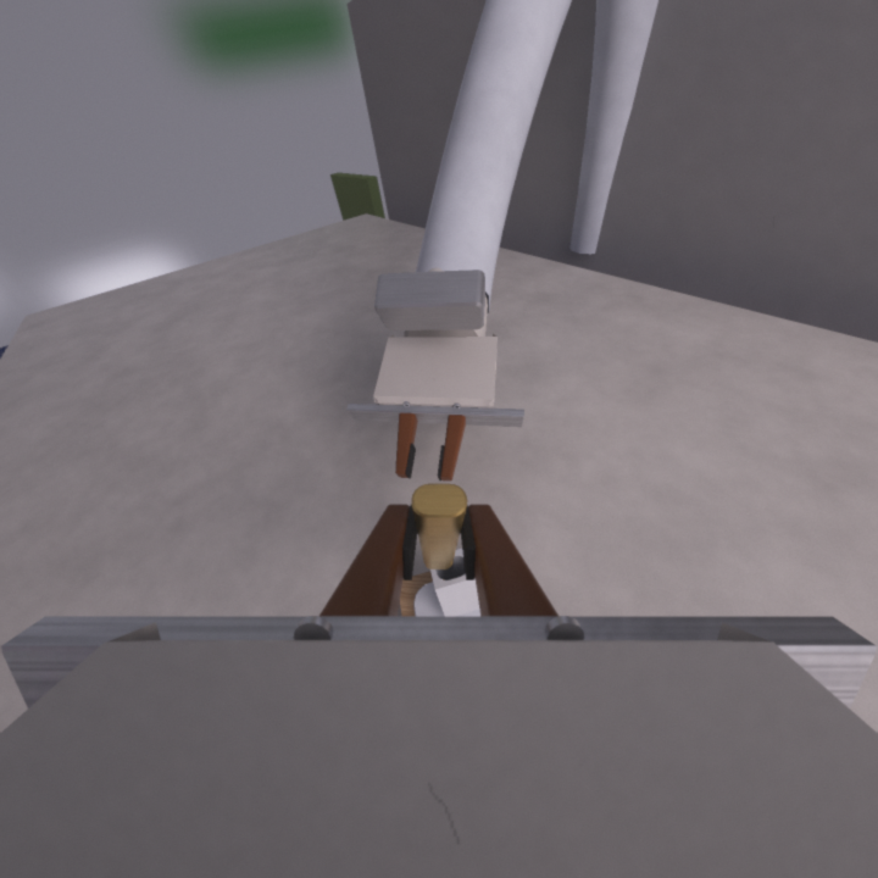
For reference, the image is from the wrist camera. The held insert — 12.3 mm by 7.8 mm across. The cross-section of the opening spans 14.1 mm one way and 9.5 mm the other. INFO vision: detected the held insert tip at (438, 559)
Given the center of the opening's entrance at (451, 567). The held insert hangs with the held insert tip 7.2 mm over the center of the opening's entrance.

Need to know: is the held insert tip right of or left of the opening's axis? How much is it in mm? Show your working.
Tip at (438, 559), opening at (451, 567)
Gap along the axis ≈ 7.2 mm
Pushed straight in, it lands at (440, 566)
Its miss has a component of 11.0 px left
Scale that way ≈ 2.3 px/mm
Offset = 11.0 / 2.3 = 4.8 mm
Answer: Left, 4.8 mm

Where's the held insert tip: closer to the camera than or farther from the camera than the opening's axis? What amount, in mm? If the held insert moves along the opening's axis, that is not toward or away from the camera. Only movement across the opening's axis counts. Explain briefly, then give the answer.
Tip at (438, 559), opening at (451, 567)
Gap along the axis ≈ 7.2 mm
Pushed straight in, it lands at (440, 566)
Its miss has a component of 4.1 px farther from the camera
Scale that way ≈ 2.29 px/mm
Offset = 4.1 / 2.29 = 1.8 mm
Answer: Farther, 1.8 mm

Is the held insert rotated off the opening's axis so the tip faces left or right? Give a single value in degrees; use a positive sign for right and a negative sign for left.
-4

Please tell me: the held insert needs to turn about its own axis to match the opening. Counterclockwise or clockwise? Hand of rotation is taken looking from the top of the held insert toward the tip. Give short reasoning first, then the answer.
Across its tip, its midline runs from (425, 559) to (451, 559)
Matched to the opening, that would run from (425, 563) to (451, 556)
So it's rolled about 14° clockwise
Answer: Counterclockwise

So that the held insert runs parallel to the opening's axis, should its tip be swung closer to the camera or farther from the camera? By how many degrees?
Closer, 14°

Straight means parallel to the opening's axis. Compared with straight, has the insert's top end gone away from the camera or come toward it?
Toward

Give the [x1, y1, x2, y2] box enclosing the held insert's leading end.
[425, 551, 451, 568]

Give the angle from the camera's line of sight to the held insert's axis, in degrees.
9°

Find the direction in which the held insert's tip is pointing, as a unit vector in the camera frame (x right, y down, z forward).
[0.00, 0.50, 0.86]

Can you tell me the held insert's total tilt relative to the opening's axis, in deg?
14°
